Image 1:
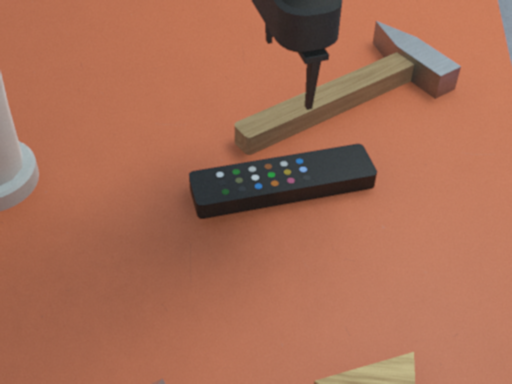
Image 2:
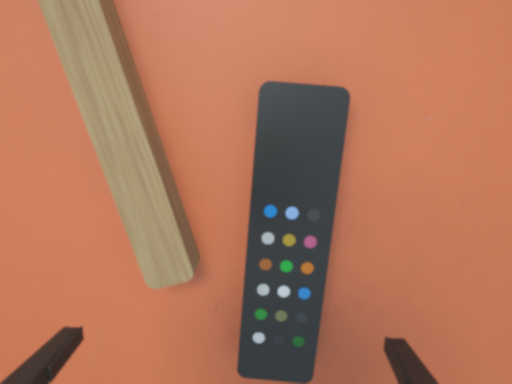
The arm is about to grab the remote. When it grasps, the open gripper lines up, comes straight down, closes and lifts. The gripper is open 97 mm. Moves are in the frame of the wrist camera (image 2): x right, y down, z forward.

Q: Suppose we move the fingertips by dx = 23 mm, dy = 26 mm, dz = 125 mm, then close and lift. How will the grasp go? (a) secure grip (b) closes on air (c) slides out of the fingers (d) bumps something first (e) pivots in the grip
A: a

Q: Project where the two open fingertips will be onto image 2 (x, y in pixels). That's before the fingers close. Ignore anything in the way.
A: (204, 304) and (357, 309)

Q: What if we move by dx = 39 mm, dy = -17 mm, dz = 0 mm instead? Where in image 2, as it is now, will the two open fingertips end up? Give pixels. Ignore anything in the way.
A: (204, 278) and (506, 288)

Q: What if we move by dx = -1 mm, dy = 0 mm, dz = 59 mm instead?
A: (135, 288) and (341, 295)
